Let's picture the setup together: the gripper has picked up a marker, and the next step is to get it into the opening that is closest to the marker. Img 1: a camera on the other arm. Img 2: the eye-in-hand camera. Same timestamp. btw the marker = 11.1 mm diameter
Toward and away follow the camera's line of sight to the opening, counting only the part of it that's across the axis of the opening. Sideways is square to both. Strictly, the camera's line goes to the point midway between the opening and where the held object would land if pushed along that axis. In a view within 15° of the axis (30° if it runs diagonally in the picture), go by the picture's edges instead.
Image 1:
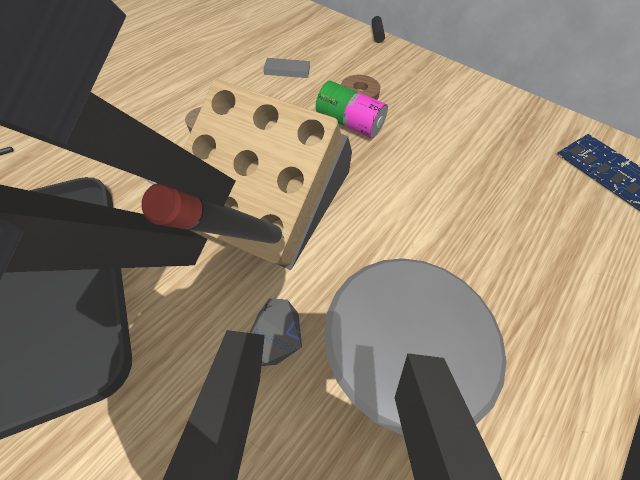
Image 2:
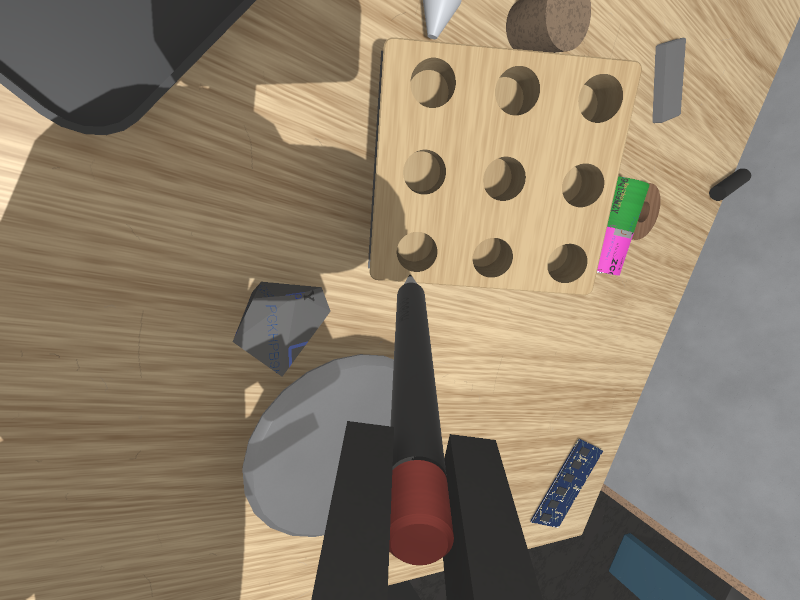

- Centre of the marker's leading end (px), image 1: [283, 236]
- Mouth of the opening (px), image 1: [269, 227]
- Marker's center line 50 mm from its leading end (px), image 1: [260, 230]
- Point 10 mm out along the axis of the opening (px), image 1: [264, 225]
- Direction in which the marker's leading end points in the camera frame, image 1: [0.14, 0.05, 0.99]
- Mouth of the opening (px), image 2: [417, 252]
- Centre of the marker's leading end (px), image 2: [410, 275]
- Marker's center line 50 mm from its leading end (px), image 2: [411, 319]
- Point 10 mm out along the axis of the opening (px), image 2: [418, 256]
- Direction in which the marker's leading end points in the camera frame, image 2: [0.02, -0.37, 0.93]
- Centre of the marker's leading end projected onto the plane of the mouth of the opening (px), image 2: [410, 275]
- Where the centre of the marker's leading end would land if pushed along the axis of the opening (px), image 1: [283, 237]

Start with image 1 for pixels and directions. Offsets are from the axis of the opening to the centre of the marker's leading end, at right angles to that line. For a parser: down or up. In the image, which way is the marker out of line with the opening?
down

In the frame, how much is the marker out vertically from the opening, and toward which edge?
2 mm, toward the bottom edge

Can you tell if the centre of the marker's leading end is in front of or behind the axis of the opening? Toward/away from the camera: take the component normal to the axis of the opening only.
In front

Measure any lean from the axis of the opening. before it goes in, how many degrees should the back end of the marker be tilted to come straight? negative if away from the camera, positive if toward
-4°

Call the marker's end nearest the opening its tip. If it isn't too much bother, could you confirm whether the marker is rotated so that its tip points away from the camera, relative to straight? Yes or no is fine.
Yes

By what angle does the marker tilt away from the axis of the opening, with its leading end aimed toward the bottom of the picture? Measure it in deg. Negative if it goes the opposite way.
-2

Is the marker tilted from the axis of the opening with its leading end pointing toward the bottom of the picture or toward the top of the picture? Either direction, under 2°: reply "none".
none

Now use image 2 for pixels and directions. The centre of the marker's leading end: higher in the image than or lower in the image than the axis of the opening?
Lower

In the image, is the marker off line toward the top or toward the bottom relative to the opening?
Toward the bottom
